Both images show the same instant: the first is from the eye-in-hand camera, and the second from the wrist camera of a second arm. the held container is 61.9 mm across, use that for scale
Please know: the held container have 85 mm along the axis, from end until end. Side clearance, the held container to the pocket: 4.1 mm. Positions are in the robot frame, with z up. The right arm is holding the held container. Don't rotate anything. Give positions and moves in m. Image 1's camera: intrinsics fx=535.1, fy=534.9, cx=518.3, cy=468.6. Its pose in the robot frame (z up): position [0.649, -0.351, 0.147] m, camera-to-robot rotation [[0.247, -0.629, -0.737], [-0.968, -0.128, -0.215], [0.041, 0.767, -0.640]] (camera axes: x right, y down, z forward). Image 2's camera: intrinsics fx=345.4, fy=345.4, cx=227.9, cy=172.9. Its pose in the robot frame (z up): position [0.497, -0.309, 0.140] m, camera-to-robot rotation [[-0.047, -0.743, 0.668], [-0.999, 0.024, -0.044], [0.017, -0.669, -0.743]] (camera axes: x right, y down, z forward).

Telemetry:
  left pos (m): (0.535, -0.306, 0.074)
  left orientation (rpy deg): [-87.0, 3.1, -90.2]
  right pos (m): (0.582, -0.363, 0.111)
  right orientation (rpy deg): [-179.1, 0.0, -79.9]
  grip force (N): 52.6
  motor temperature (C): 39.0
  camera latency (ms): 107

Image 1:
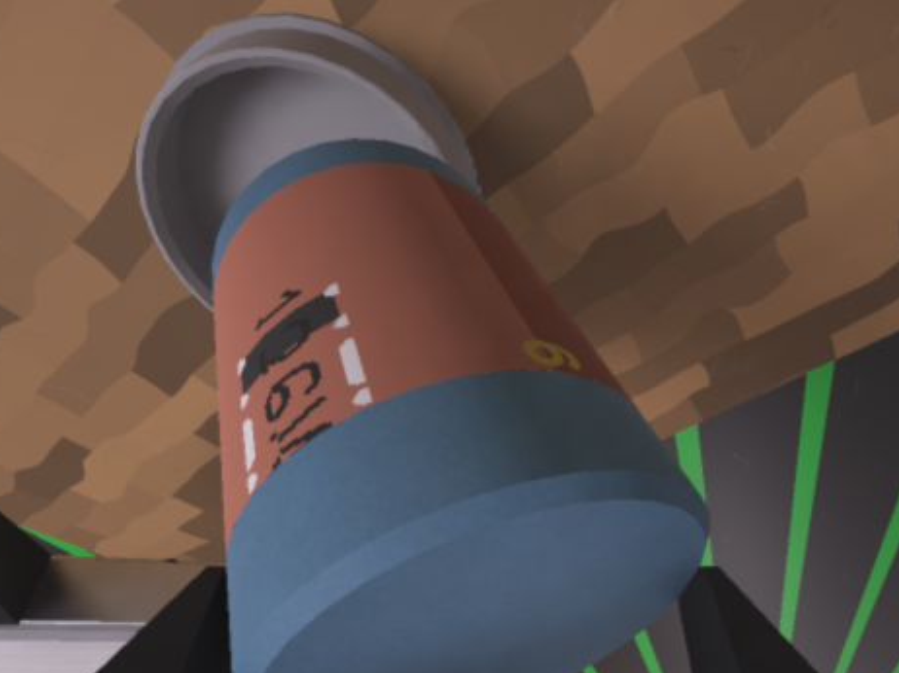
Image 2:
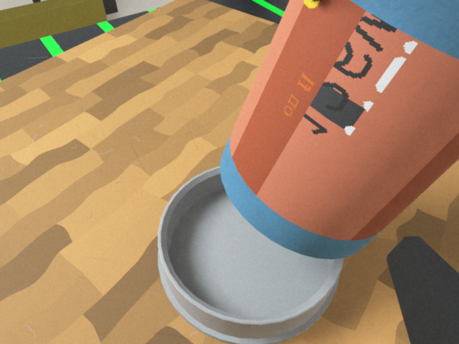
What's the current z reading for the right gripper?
0.111
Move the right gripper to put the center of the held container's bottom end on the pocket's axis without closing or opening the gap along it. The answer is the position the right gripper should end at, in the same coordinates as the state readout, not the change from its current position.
(0.579, -0.347, 0.111)
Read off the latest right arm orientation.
[-179.1, 0.0, -79.9]
